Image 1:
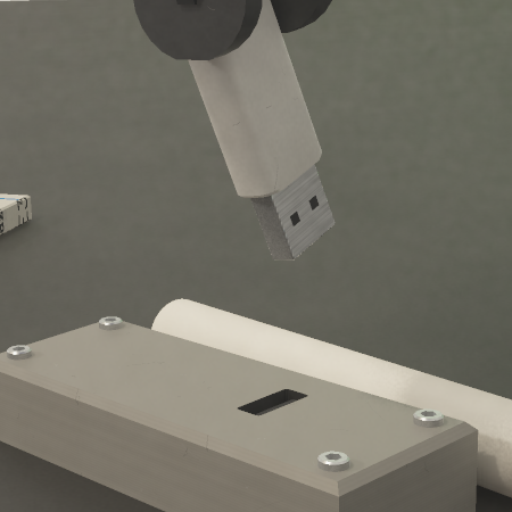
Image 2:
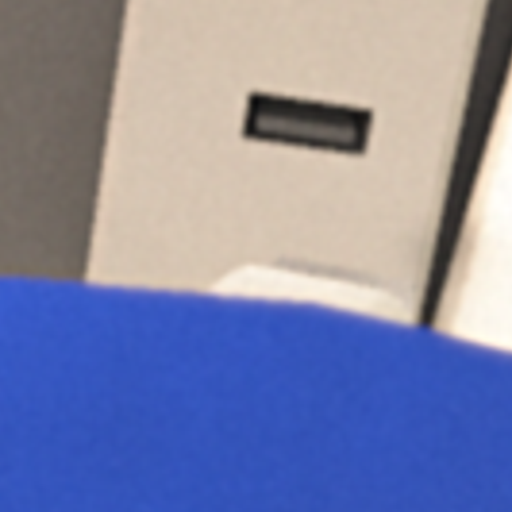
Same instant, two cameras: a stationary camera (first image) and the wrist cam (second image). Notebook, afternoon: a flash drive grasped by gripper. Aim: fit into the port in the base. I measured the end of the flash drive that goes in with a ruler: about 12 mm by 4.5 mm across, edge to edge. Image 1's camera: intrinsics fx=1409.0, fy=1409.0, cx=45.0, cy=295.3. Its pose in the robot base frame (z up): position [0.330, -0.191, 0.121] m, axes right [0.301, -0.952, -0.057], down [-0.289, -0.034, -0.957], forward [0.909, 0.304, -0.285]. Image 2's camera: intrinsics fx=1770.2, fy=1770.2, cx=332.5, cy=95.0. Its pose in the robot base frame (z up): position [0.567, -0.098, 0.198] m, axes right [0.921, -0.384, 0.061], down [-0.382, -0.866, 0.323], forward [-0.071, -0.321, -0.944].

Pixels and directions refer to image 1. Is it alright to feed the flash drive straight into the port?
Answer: No. Swing the flash drive's rear end 17.6° to the right and 8.4° further from the camera, pivoting on its leading end. Roll it 3.3° clockwise, as seen from its rear end. Move the flash drive 5.4 mm to the left and 1.2 mm further from the camera. Then slide it straight in.
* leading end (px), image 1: (304,242)
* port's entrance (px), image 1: (272,401)
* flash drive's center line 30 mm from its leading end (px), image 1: (243,71)
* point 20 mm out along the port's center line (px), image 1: (271,287)
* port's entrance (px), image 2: (307,124)
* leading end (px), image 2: (344,293)
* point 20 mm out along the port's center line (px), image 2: (318,201)
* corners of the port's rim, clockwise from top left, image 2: (248,89), (375,109), (365,157), (239,139)
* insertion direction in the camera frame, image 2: [-0.06, -0.32, 0.94]
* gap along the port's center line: 28.0 mm
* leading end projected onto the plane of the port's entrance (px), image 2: (325,172)
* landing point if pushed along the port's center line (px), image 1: (305,404)

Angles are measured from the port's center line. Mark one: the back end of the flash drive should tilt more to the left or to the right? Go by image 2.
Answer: right

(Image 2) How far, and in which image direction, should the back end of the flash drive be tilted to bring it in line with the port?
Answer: 14.3° to the right

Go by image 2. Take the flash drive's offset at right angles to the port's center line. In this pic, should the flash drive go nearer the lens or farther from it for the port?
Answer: Nearer
